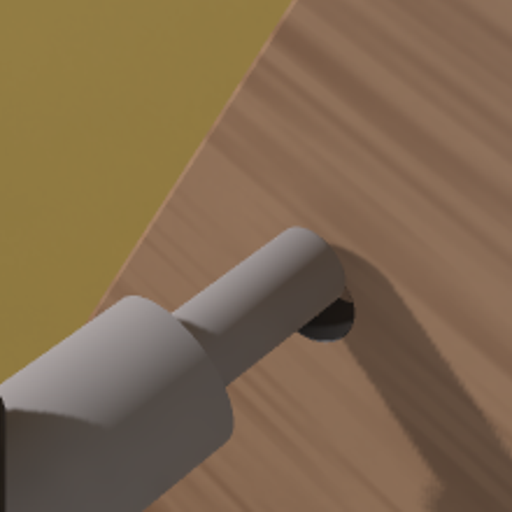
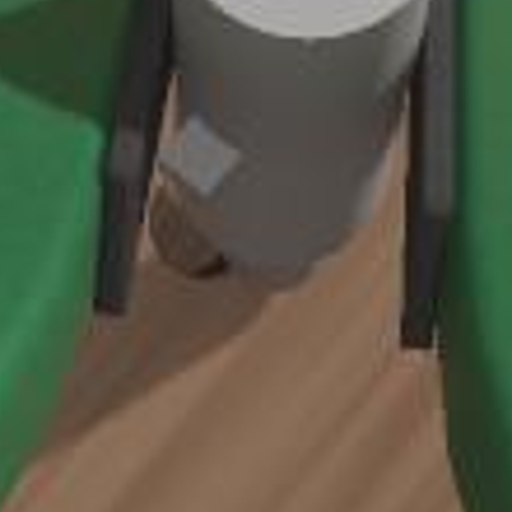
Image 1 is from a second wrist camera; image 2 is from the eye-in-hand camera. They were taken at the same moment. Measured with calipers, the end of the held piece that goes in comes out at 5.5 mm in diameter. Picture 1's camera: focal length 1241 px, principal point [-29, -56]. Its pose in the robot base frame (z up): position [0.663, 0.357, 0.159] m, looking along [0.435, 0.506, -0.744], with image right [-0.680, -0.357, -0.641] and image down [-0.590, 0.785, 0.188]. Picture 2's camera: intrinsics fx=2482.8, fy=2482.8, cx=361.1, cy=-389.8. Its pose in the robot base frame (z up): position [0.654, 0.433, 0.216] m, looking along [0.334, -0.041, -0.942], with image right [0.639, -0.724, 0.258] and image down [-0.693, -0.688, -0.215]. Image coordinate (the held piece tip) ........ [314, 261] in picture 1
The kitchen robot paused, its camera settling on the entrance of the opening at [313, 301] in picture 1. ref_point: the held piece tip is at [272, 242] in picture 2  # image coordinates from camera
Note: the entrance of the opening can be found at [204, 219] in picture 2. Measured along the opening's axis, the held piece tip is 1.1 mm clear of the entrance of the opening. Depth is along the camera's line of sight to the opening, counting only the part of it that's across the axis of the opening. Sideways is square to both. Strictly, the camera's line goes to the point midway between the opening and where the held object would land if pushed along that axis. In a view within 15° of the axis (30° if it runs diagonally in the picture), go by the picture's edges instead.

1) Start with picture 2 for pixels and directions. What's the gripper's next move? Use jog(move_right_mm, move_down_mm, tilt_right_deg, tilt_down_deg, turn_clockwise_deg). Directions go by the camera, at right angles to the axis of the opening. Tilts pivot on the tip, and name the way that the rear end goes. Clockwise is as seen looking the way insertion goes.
jog(-3.5, -1.1, 11, 18, 0)
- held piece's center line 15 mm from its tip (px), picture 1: [155, 382]
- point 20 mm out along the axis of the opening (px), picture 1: [162, 441]
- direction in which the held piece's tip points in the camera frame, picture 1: [0.79, -0.38, 0.48]
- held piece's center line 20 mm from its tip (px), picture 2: [287, 114]
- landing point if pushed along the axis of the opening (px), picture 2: [268, 241]
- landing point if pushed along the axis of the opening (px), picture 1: [321, 255]
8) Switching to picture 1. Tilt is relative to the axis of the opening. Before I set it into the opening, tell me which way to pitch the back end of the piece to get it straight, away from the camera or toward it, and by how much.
Toward the camera by 21°
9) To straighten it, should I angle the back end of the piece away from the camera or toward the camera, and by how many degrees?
Toward the camera, 21 degrees
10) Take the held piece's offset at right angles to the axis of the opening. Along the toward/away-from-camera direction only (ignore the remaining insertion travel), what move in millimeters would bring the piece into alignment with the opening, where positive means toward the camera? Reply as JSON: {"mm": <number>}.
{"mm": -3.1}
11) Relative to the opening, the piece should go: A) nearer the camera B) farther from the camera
B
